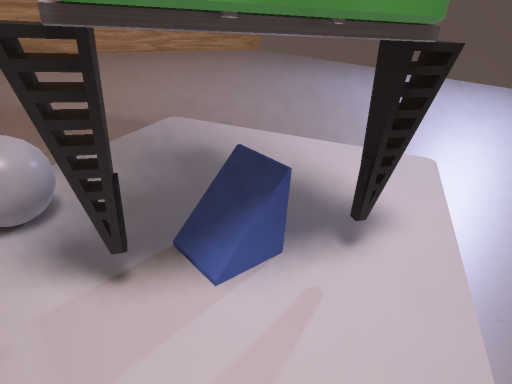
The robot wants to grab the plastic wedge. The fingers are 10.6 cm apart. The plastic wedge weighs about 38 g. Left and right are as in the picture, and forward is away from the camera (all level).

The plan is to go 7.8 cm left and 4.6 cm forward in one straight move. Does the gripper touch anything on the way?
Yes
